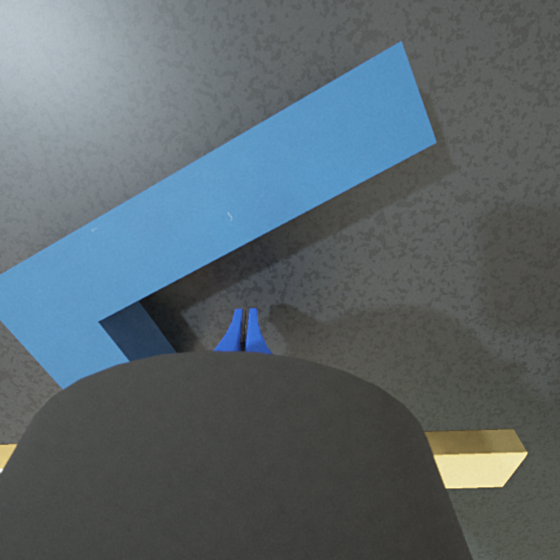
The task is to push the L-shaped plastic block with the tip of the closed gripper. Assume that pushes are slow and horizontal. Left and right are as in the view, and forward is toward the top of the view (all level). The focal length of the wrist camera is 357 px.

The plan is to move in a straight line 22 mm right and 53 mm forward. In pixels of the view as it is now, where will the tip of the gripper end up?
(323, 140)

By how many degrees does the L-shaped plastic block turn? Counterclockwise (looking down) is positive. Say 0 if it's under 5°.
11
